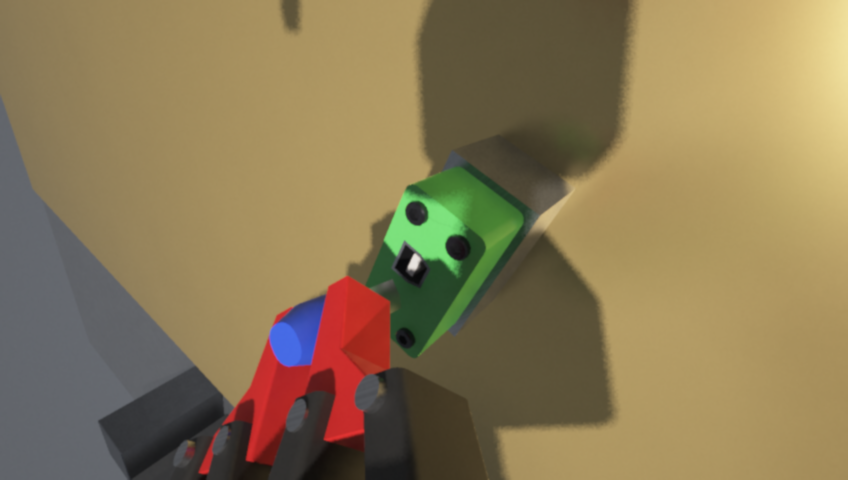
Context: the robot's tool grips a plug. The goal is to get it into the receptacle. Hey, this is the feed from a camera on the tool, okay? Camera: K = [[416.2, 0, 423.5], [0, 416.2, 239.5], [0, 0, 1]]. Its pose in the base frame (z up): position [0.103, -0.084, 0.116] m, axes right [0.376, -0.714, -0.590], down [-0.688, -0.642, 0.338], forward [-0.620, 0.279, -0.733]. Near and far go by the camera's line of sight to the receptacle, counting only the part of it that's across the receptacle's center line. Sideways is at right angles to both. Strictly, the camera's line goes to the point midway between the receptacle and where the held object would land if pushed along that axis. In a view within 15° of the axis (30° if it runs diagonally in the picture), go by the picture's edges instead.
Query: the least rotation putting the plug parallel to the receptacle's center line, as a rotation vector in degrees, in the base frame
[2, -14, 0]
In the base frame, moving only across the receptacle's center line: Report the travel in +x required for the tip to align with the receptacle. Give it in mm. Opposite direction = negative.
8.8
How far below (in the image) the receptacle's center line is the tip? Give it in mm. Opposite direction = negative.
3.3
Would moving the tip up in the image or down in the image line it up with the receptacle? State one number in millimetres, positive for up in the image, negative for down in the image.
3.3
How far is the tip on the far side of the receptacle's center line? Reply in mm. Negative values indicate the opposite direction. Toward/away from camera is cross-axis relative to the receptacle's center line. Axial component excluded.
8.2
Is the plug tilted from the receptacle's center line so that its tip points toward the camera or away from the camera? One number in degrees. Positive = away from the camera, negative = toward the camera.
13
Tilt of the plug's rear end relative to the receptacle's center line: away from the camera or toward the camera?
toward
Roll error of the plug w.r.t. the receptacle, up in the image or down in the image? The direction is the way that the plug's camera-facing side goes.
down
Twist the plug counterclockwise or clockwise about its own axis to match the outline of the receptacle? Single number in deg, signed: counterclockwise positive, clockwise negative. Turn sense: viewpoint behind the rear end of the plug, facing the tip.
26
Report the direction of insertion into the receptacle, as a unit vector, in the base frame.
[0.00, 0.00, -1.00]
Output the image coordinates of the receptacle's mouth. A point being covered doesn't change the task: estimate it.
(411, 266)
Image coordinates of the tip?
(387, 298)
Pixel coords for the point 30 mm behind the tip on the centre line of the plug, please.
(295, 339)
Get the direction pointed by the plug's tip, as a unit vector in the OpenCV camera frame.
[0.50, -0.14, 0.85]
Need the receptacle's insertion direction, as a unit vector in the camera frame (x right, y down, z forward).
[0.59, -0.34, 0.73]
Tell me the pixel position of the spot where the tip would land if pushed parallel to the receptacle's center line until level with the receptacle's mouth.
(400, 289)
